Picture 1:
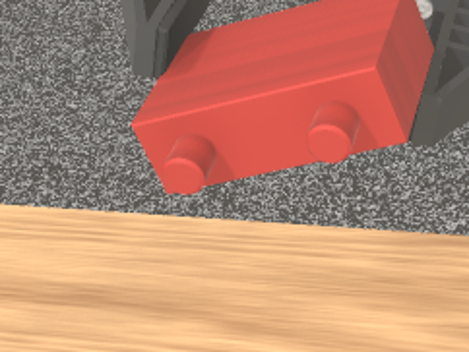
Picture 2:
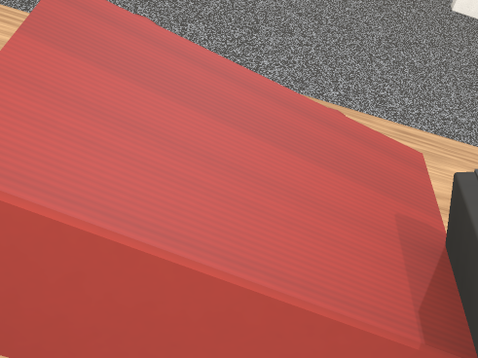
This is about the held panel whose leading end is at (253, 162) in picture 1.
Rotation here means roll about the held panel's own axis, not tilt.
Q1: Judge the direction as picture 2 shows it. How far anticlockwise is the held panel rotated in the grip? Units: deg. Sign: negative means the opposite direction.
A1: -30
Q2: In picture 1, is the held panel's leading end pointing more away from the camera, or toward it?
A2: Toward
